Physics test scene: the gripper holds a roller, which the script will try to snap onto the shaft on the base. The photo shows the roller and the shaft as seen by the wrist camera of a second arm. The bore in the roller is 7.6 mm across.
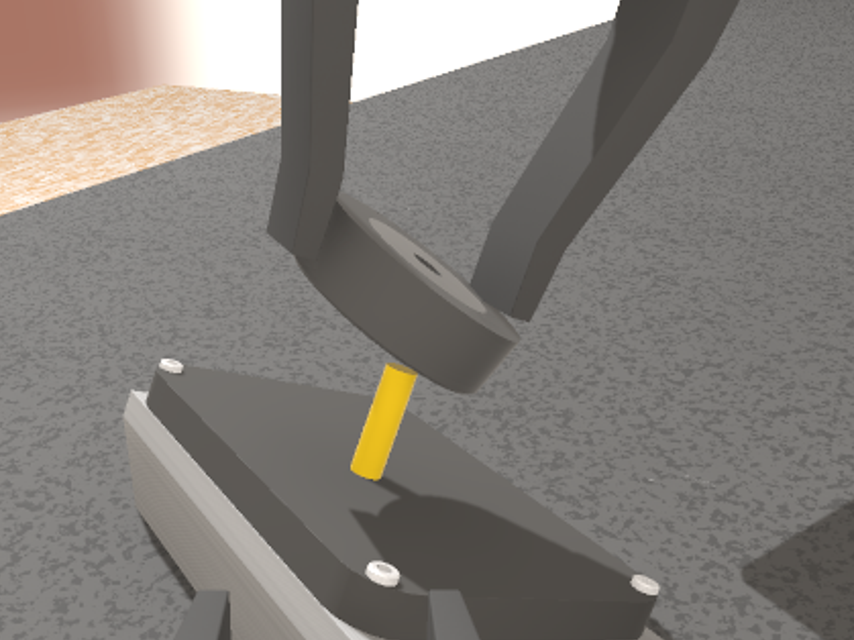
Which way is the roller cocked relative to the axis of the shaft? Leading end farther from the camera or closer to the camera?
farther

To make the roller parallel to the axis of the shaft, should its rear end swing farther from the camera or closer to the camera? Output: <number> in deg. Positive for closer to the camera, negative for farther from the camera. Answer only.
-2

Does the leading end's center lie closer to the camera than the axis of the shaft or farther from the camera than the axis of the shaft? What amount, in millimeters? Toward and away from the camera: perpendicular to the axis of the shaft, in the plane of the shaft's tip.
Hard to tell from this view: probably between 8.0 mm closer and 2.0 mm farther. A closer look or another angle would help.

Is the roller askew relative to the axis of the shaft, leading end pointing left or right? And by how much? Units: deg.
left, 19°

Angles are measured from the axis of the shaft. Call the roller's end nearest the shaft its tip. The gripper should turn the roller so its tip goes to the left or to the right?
So the tip goes to the right.
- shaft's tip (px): (402, 368)
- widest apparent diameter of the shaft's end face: 33 px
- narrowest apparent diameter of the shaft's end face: 6 px
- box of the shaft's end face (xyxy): [386, 362, 417, 375]
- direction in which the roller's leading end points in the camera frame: [-0.61, 0.76, 0.20]
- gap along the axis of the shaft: 9.8 mm
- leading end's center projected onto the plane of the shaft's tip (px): (369, 362)
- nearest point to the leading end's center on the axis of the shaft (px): (416, 326)
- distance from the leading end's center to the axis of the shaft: 9.1 mm
